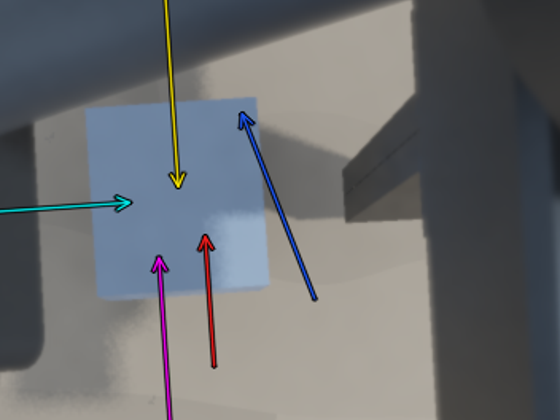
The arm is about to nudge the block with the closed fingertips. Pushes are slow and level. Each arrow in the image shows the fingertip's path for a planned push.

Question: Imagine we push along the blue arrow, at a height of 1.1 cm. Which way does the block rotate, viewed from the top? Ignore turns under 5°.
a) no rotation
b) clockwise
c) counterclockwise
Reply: c
